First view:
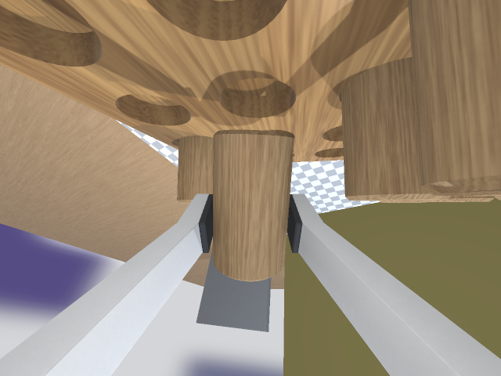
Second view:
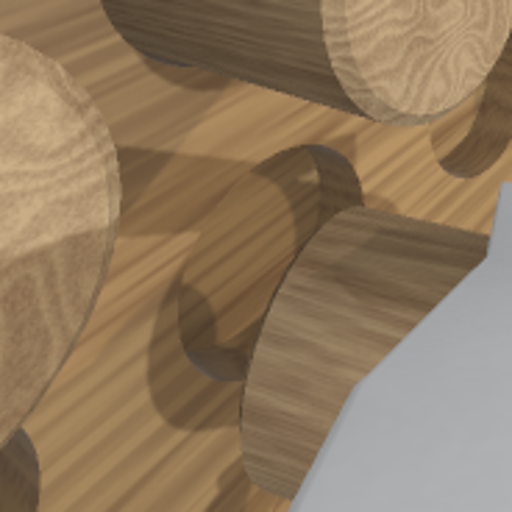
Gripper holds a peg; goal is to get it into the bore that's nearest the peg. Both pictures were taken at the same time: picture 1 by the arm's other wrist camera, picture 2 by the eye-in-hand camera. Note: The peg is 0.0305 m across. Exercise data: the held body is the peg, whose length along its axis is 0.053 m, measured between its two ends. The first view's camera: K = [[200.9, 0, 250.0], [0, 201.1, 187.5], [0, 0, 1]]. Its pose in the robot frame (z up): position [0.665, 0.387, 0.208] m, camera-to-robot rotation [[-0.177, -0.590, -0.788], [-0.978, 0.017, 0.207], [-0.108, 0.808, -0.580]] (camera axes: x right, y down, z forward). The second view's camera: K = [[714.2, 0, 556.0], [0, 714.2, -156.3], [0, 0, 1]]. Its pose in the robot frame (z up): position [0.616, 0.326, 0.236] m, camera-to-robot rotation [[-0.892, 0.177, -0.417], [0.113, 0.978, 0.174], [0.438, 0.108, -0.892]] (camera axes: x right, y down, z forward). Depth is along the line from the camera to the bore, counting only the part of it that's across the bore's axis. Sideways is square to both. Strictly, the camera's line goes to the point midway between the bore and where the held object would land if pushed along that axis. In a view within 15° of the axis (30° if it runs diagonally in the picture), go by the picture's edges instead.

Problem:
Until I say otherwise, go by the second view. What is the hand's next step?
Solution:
Swing the peg's tail end 9° down in the image and 13° closer to the camera, pivoting on its tip. Shift the peg 0.0059 m up in the image and 0.0037 m farther from the camera. Then push it straight in.
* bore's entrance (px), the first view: (257, 101)
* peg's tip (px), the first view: (253, 133)
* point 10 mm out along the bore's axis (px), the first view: (257, 124)
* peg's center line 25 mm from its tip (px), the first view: (251, 197)
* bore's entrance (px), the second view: (282, 256)
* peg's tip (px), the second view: (316, 333)
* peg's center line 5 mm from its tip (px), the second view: (349, 343)
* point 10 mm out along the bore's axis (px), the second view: (326, 278)
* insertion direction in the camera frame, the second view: [-0.84, 0.00, 0.54]
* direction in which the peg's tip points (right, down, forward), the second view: [-0.95, -0.04, 0.30]
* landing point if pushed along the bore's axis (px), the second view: (241, 291)
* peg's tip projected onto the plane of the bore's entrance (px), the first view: (253, 92)

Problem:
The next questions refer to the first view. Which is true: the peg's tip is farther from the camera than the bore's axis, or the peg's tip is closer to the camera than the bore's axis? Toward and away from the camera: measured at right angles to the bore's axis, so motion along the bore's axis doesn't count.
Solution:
closer

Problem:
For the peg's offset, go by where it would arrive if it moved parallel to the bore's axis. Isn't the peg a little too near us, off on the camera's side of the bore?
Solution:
Yes

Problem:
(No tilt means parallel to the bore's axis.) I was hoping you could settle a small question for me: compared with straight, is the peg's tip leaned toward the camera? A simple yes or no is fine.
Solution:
Yes

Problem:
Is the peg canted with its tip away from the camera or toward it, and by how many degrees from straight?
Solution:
Tip toward the camera, 15°
